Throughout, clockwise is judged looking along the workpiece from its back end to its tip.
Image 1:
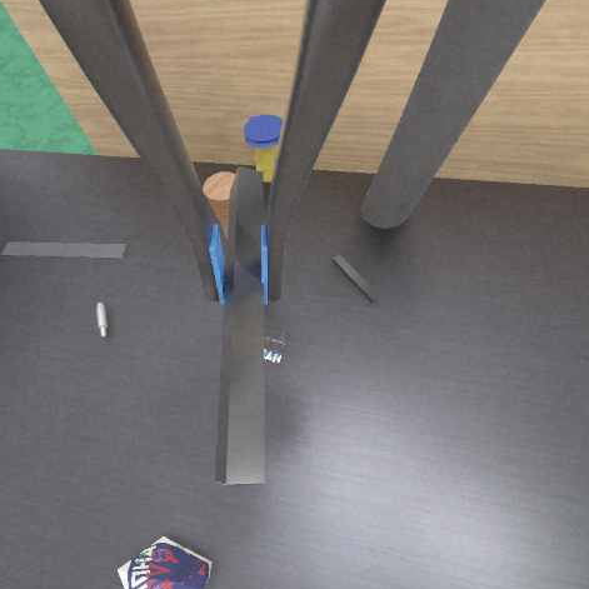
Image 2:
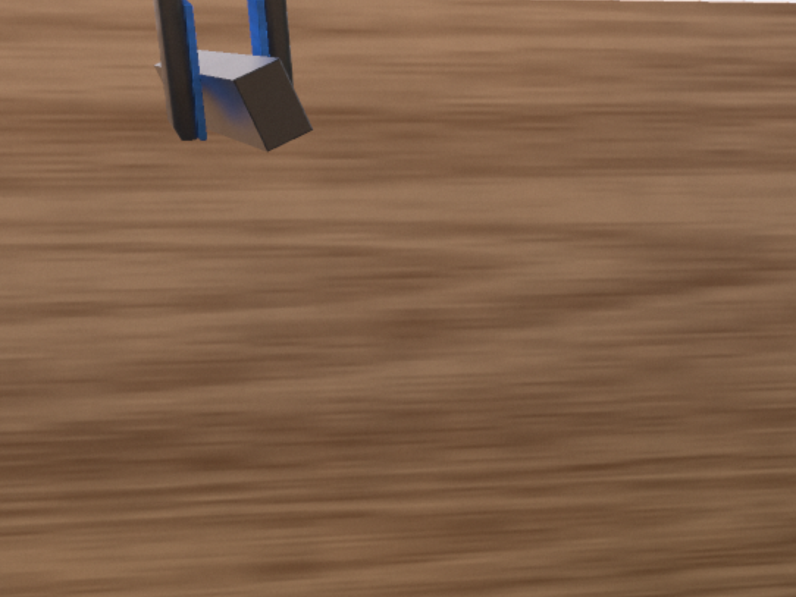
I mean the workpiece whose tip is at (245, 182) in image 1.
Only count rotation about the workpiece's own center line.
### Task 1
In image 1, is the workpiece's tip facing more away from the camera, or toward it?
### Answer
Away
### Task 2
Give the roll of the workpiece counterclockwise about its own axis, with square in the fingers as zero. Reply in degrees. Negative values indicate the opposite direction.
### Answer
-18.6
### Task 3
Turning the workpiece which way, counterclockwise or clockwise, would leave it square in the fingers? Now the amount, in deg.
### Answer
Counterclockwise, 18.6°
